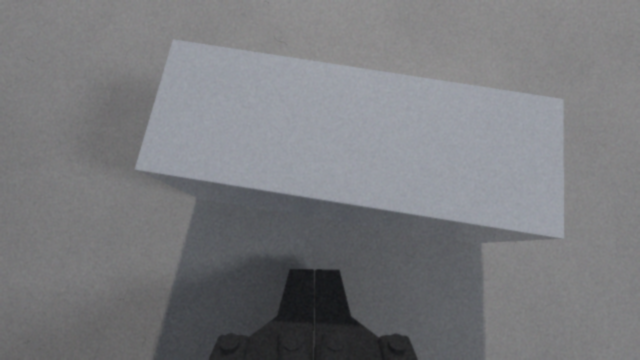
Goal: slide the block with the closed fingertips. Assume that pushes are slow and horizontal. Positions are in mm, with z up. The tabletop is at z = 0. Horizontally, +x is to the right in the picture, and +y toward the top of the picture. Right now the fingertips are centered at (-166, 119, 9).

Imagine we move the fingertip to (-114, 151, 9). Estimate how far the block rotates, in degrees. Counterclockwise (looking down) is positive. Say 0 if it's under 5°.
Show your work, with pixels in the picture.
The push goes from (314, 288) to (457, 195).
In the picture, it goes mostly right.
The center of mass is at (347, 157). Projected to the push's height, it's at (344, 168).
The push's line passes below the center of mass.
Pushing right, below the center of mass, turns it counterclockwise.
Answer: 19

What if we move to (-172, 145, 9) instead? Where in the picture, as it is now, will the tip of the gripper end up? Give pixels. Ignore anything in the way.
(296, 212)

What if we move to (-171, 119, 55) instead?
(287, 314)
